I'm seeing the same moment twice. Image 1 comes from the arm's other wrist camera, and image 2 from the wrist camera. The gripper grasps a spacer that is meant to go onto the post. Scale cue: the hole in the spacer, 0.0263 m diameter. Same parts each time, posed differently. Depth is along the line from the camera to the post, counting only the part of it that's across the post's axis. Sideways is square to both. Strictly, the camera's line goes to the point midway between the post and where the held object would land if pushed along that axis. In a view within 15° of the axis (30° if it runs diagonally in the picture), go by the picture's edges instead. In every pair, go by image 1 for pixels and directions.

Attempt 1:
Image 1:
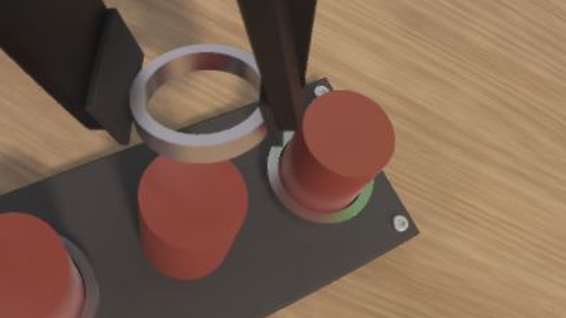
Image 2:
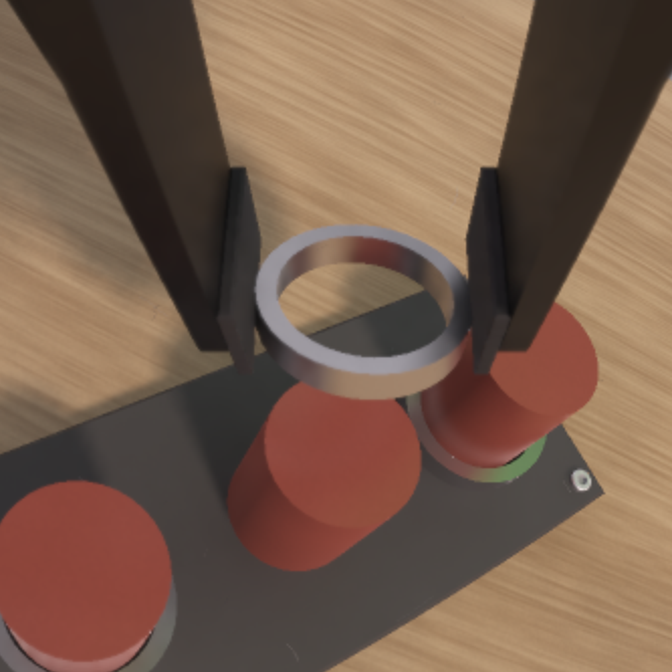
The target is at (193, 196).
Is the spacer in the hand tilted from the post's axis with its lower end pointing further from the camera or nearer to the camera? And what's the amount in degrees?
15 deg nearer

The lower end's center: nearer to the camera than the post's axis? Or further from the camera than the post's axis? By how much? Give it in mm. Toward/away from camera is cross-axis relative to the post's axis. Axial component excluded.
17 mm further

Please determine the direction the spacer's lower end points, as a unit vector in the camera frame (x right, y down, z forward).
[-0.12, 0.71, 0.69]

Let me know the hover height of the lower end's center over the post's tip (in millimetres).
9

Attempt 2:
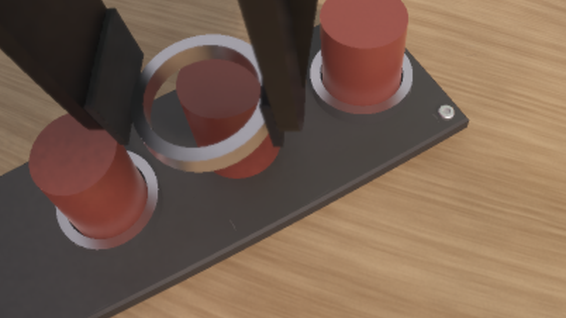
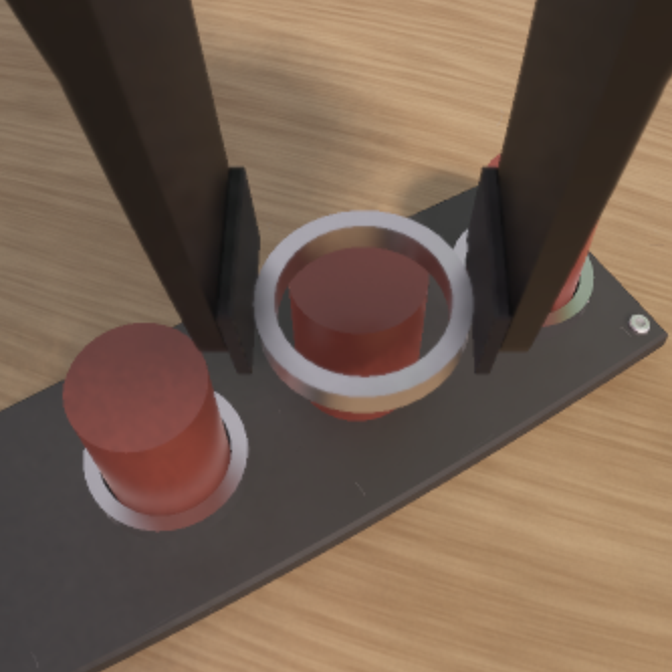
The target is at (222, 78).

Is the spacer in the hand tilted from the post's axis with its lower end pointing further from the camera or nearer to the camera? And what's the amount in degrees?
4 deg further

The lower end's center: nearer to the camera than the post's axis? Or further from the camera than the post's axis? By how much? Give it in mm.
16 mm nearer

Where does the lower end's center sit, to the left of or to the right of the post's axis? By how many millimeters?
6 mm left

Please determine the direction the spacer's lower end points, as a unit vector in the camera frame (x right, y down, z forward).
[0.00, 0.51, 0.86]

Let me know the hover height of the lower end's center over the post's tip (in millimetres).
12
